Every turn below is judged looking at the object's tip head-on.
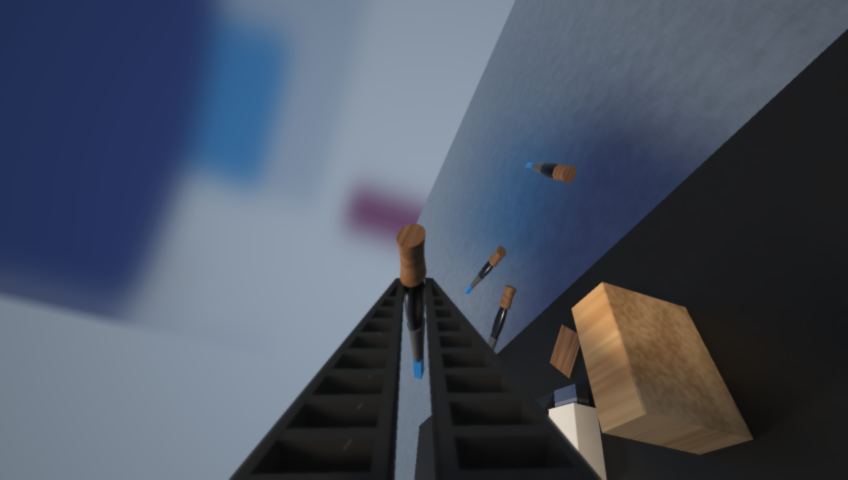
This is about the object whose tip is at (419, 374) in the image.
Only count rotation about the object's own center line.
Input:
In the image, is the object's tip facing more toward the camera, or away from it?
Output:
away

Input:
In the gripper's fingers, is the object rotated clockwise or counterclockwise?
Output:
counterclockwise
